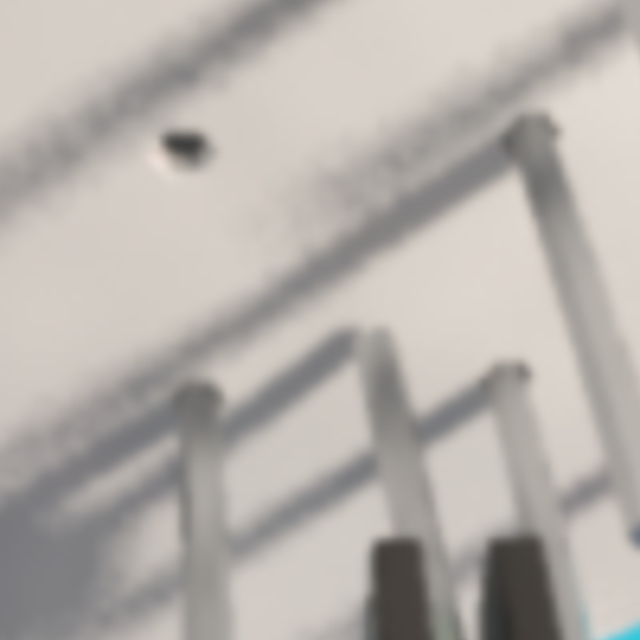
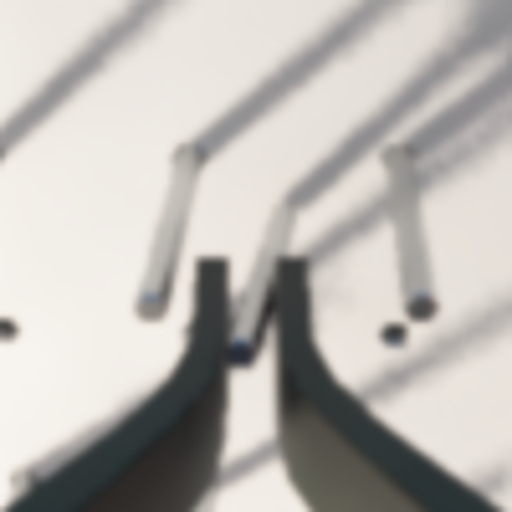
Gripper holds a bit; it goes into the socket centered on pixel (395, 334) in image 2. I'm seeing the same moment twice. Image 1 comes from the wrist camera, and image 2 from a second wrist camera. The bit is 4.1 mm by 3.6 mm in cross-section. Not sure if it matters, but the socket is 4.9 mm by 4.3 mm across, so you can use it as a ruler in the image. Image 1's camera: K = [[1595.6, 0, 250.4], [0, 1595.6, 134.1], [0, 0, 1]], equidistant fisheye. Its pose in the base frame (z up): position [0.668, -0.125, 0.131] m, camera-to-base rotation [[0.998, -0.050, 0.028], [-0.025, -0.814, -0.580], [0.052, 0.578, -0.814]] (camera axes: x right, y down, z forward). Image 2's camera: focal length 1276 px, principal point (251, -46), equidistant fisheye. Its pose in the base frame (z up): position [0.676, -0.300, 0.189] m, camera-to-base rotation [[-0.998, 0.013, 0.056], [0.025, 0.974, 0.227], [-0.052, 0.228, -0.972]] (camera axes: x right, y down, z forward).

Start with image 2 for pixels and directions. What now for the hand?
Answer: Tilt the bit's rear end 3 degrees right and 7 degrees away from the camera, pivoting on its leading end. Move the bit 15.7 mm right and 21.0 mm away from the camera. Then push it straight in.
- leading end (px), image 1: (374, 338)
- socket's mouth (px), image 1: (183, 154)
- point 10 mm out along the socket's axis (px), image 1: (185, 229)
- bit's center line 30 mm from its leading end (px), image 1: (435, 622)
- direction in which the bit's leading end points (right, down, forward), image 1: [-0.11, -0.67, 0.73]
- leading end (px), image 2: (283, 215)
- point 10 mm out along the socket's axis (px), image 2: (399, 369)
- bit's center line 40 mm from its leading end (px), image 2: (250, 323)
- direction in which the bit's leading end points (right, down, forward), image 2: [0.11, -0.11, 0.99]
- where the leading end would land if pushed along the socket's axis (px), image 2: (283, 210)
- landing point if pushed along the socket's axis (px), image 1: (372, 326)
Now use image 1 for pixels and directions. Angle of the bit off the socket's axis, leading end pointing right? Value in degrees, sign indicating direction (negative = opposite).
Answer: -3
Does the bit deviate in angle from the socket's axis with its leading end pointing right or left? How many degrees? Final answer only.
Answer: left, 3 degrees
